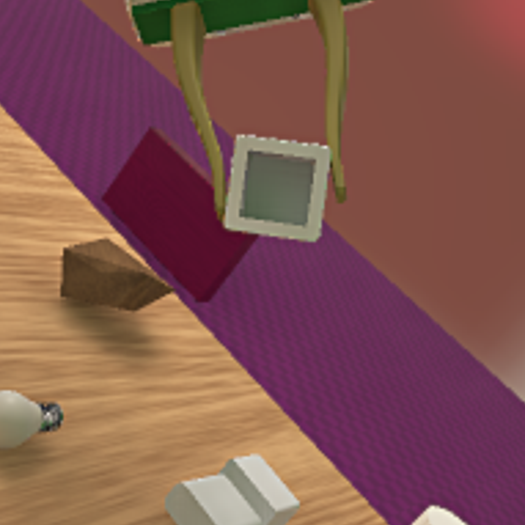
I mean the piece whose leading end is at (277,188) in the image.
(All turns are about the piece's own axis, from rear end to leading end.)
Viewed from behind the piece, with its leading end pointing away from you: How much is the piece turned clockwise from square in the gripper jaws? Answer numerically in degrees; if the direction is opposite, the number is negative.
-18
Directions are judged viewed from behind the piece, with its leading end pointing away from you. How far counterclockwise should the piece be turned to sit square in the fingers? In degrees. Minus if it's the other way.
-18
